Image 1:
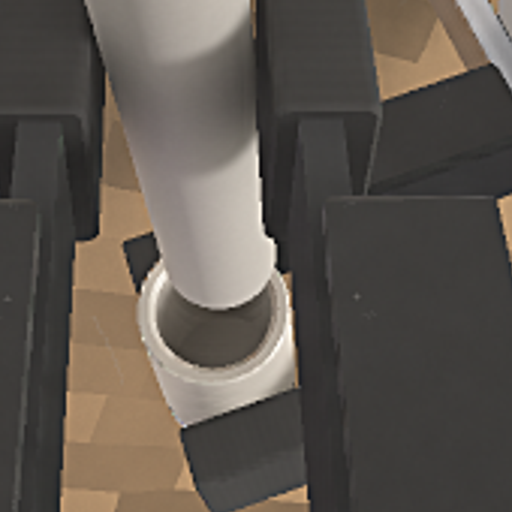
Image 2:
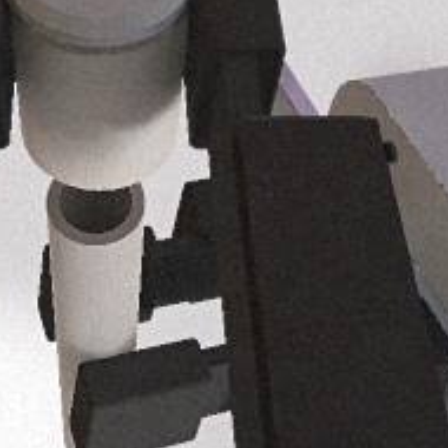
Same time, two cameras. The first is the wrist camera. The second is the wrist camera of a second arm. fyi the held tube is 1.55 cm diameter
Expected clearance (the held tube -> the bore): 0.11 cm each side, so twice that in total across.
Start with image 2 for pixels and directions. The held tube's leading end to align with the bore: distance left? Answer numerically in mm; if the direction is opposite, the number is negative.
-0.6

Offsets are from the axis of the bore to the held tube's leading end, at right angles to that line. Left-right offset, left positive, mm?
0.6 mm

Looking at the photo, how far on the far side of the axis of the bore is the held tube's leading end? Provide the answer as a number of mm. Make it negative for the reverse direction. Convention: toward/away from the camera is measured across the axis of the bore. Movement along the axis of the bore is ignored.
-2.6

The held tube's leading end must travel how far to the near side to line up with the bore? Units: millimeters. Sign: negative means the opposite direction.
-2.6
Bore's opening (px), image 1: [212, 307]
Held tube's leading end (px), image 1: [219, 254]
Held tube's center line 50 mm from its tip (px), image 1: [181, 63]
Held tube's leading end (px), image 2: [95, 200]
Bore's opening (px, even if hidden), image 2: [99, 123]
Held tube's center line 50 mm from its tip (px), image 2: [96, 339]
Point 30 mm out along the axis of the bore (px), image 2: [99, 229]
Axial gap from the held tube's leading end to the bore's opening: 16.5 mm
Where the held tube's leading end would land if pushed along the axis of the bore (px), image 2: [95, 138]
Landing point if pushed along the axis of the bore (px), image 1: [228, 298]

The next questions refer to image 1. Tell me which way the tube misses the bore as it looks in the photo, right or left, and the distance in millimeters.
Right, 2.5 millimeters
